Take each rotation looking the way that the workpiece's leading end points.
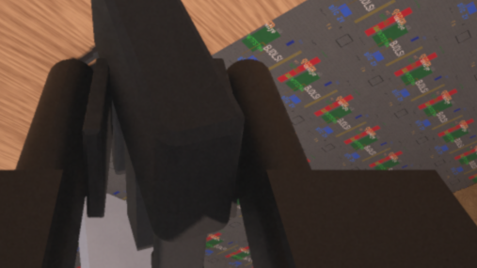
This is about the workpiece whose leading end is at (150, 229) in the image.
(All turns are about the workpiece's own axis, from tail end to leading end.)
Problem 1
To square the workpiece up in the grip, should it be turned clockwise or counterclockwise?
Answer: Clockwise

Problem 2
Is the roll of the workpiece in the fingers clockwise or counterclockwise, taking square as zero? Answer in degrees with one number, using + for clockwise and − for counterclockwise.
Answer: -15
